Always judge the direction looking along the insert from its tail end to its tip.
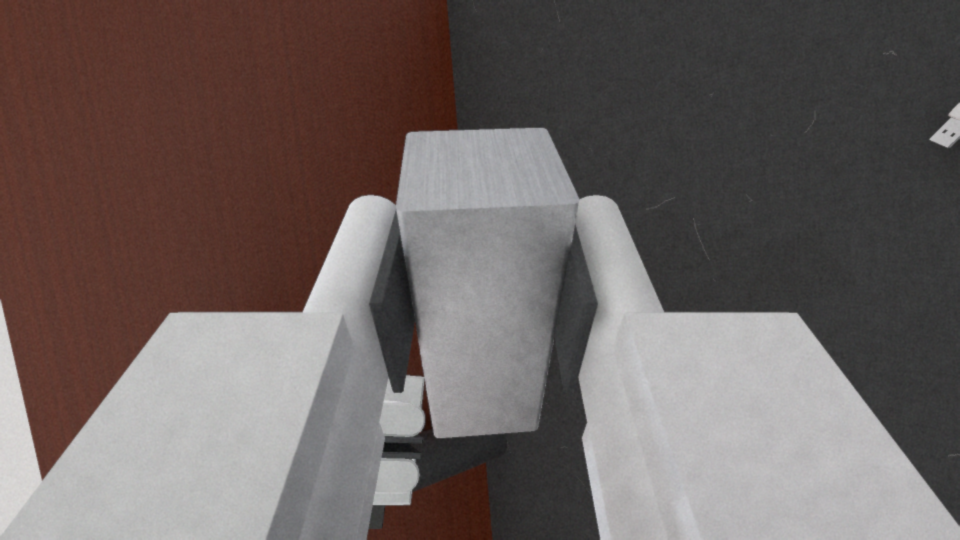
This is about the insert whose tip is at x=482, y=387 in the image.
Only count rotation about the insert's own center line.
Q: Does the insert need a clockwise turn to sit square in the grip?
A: yes

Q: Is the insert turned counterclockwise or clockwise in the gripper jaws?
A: counterclockwise
